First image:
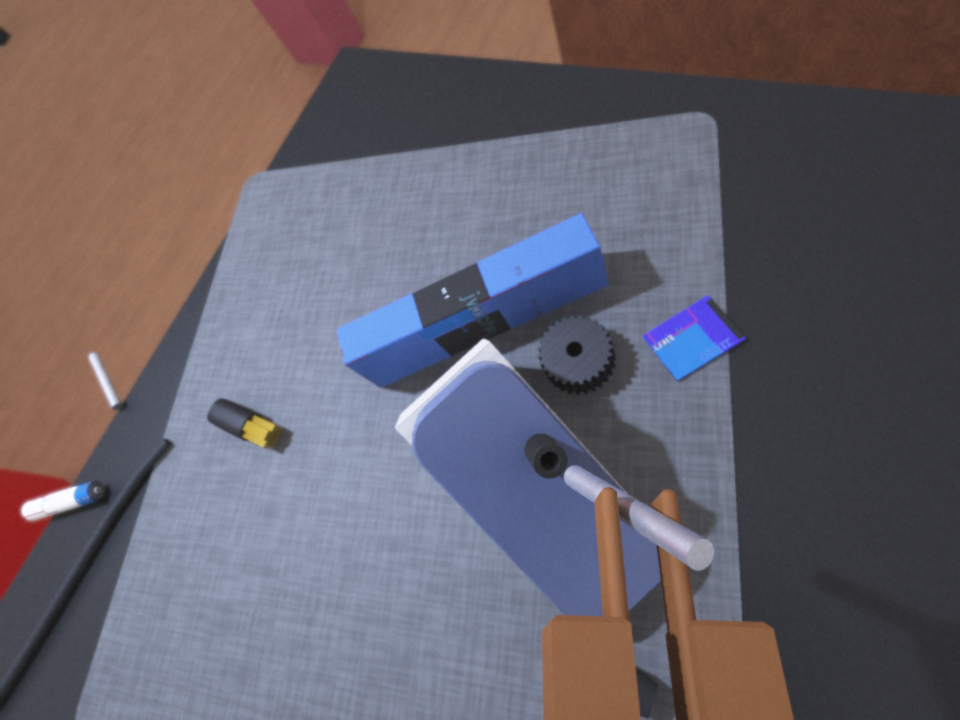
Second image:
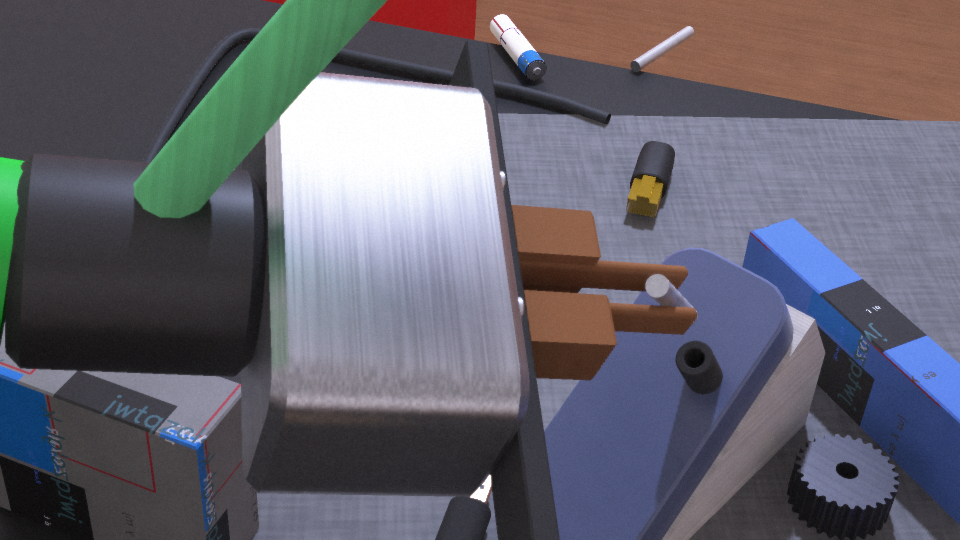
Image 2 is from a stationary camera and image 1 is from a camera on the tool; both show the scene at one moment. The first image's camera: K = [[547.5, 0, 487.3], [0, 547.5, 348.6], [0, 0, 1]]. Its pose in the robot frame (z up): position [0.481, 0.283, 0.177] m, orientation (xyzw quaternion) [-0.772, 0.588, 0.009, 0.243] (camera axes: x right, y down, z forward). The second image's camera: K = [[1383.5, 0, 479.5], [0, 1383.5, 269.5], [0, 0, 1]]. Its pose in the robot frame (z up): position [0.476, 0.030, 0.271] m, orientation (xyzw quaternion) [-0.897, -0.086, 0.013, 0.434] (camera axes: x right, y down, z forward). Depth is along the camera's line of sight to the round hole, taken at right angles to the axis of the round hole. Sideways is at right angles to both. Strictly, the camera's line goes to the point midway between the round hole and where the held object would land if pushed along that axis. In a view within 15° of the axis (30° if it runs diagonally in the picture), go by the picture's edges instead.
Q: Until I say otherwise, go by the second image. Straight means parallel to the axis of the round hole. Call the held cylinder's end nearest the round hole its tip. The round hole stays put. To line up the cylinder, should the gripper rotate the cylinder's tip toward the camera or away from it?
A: Rotate the tip 13° toward the camera.
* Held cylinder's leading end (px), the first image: [574, 476]
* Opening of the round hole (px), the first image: [550, 461]
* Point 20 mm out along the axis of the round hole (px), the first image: [565, 481]
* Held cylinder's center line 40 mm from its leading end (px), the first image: [678, 541]
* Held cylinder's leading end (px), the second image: [687, 316]
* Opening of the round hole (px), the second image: [694, 357]
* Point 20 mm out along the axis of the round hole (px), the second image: [679, 331]
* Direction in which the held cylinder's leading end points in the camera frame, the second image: [0.29, 0.18, 0.94]
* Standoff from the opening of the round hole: 28.4 mm
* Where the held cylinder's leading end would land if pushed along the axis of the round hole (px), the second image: [707, 354]
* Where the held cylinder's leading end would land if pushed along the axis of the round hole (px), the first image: [550, 449]
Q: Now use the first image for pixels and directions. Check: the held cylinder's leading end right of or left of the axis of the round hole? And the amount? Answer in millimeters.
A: Right, 0.2 mm
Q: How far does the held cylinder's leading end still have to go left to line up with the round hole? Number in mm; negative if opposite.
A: +0.2
